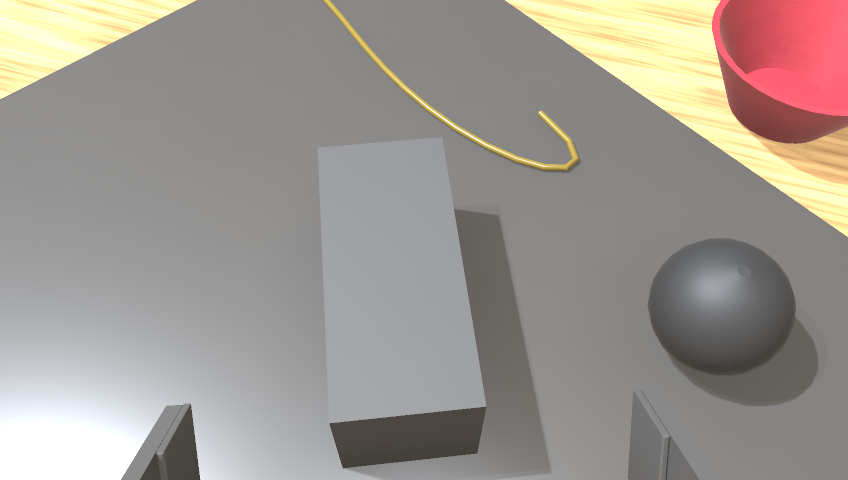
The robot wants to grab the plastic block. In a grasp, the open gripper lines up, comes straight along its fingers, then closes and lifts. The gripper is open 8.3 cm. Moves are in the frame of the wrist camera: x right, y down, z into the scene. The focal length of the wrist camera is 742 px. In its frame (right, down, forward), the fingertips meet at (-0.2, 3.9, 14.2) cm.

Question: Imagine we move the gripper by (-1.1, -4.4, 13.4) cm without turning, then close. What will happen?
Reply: The fingers miss it, and close on air.

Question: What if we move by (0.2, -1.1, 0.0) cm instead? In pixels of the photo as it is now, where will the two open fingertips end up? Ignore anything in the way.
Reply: (207, 389) and (640, 375)

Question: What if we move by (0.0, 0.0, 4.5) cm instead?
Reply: (252, 397) and (580, 387)
